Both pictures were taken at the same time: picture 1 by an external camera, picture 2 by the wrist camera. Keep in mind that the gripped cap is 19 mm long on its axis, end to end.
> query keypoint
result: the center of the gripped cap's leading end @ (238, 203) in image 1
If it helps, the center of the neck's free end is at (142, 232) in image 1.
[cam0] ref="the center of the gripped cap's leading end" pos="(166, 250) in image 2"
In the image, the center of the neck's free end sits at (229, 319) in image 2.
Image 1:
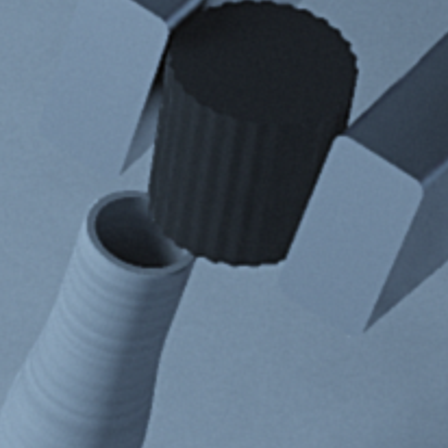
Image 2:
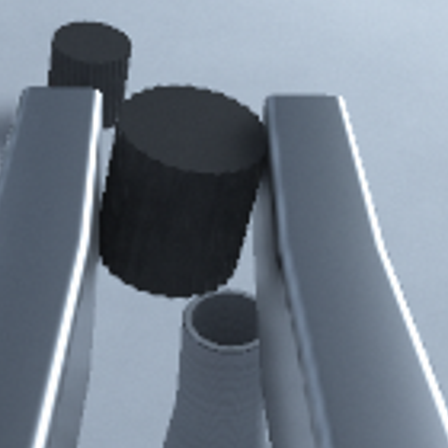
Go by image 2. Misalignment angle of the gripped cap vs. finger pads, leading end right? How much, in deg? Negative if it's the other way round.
-8
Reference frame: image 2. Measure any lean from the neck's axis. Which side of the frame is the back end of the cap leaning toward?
Right
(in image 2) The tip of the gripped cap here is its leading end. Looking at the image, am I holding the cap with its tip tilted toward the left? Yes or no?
Yes
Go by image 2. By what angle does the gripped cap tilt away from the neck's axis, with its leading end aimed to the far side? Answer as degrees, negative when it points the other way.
-3
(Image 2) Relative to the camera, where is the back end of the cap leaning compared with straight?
Away from the camera
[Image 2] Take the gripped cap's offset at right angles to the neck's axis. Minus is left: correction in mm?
8.7 mm
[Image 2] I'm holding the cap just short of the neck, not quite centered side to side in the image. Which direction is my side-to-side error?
Leftward.
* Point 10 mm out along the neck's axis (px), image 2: (234, 262)
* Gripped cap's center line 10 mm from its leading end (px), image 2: (180, 187)
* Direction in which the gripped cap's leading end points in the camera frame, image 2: [-0.14, 0.88, 0.45]
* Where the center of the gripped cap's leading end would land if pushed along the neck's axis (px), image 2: (162, 315)
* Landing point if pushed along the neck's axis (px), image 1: (209, 279)
